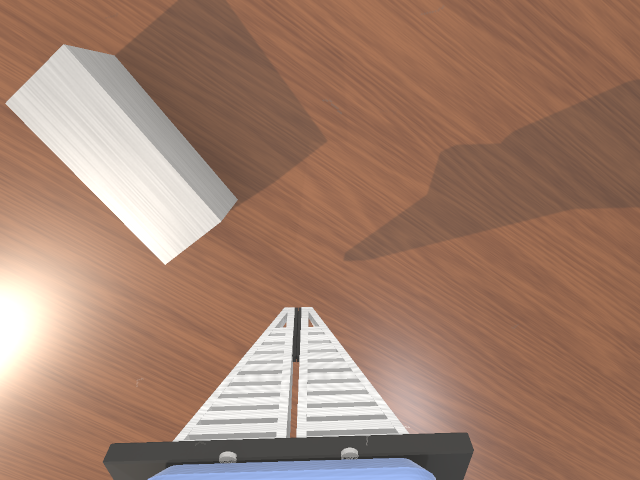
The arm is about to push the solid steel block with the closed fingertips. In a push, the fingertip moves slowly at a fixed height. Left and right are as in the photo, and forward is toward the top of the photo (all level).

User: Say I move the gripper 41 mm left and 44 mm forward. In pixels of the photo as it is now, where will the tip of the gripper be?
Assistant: [196, 217]

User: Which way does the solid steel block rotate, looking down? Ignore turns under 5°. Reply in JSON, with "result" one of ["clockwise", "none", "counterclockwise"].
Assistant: {"result": "none"}
